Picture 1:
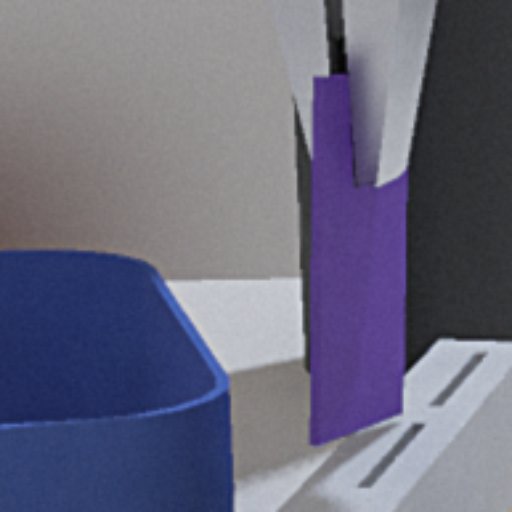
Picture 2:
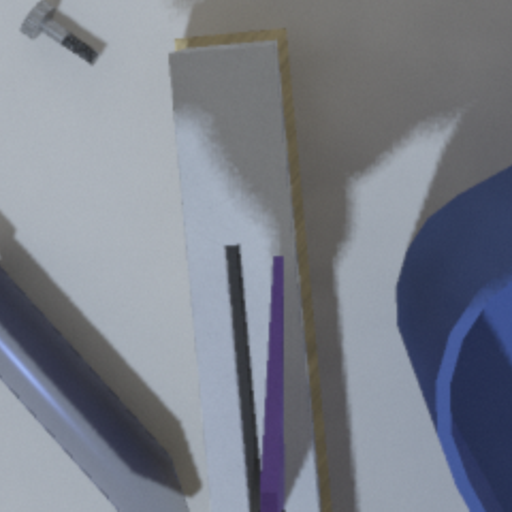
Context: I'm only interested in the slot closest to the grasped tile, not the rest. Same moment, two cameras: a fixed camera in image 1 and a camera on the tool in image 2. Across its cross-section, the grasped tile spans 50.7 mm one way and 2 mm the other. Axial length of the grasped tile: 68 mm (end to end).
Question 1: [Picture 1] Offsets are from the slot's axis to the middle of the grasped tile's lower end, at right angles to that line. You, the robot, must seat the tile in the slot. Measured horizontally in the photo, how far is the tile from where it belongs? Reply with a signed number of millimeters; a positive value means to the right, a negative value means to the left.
-6.4 mm

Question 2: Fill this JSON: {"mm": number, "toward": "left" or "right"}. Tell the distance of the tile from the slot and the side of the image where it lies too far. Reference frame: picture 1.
{"mm": 6.4, "toward": "left"}

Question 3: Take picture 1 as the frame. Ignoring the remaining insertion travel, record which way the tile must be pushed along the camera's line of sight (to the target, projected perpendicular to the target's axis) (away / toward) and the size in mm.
Toward, 1.7 mm

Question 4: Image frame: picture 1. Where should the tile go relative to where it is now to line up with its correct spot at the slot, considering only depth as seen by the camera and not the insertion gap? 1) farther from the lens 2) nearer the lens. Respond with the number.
2

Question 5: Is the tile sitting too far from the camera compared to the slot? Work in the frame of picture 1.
Yes

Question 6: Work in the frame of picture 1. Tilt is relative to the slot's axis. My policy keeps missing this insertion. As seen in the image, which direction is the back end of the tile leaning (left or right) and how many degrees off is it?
Right, 2 degrees

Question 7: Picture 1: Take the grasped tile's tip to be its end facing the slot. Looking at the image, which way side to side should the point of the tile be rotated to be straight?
Right

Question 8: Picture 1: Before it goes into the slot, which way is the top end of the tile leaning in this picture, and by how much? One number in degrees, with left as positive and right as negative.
-2°

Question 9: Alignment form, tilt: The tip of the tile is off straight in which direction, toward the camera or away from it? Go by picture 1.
The tip is off straight by 6° toward the camera.
